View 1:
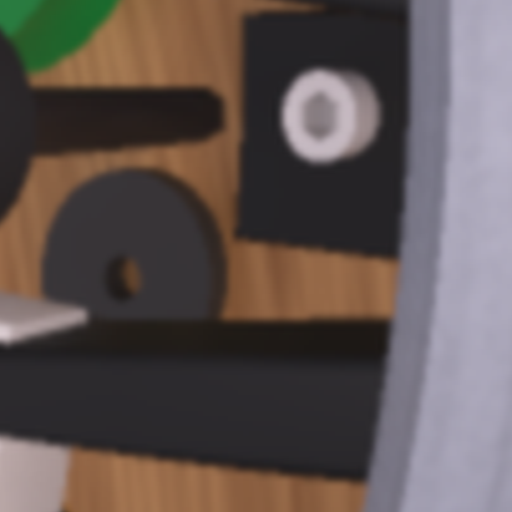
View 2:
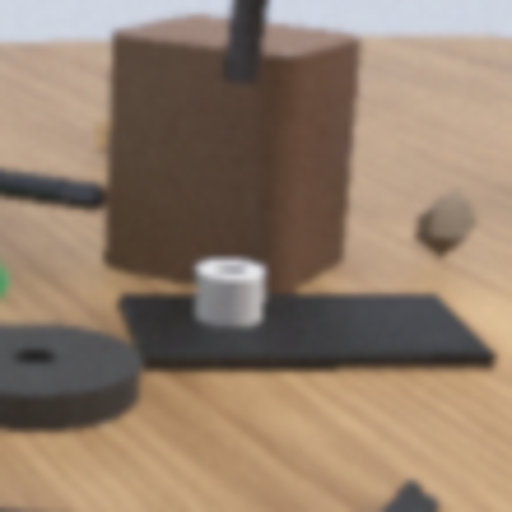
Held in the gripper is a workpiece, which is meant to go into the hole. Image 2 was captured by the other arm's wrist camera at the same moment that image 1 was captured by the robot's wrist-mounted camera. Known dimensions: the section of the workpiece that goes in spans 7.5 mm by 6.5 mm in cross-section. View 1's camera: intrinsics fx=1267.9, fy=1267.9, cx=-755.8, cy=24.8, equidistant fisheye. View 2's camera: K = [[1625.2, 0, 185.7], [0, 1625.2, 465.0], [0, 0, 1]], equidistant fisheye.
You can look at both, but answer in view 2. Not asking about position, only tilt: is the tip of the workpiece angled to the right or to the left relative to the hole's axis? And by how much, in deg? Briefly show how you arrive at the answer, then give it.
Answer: Tip at [239, 82]
10 mm back along its center line: [246, 33]
If it were straight, that would be at [242, 33]
The difference has a component of 3.9 px to the right
At about 5.0 px/mm, that's 3.9 / 5.0 = 0.8 mm
Its rear end leans asin(0.8 / 10) = 5° that way, so its tip points to the left
Final answer: Left, 5°
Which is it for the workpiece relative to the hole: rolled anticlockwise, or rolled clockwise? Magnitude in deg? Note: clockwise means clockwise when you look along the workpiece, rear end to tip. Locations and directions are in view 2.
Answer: Unclear from this view: somewhere between 11° clockwise and 18° anticlockwise. A closer look or another angle would help.
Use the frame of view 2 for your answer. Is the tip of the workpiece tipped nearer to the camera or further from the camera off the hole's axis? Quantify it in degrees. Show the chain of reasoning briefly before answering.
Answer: If it were straight, the workpiece would be seen about 80° from end-on
It's seen about 83° from end-on
Its rear end leans 83 - 80 = 3° further from the camera, so its tip points nearer to the camera
Final answer: Nearer, 3°
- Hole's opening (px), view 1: [319, 116]
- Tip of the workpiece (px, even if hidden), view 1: [206, 114]
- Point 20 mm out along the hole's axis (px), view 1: [267, 123]
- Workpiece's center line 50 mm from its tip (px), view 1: [17, 123]
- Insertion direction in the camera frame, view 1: [0.96, 0.00, 0.29]
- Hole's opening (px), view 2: [231, 269]
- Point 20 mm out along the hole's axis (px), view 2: [236, 176]
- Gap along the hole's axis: 39.0 mm
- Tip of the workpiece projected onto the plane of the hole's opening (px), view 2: [228, 266]
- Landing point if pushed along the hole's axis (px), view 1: [318, 101]
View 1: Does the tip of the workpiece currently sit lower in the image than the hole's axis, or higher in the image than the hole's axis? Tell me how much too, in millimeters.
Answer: Higher, 2.2 mm
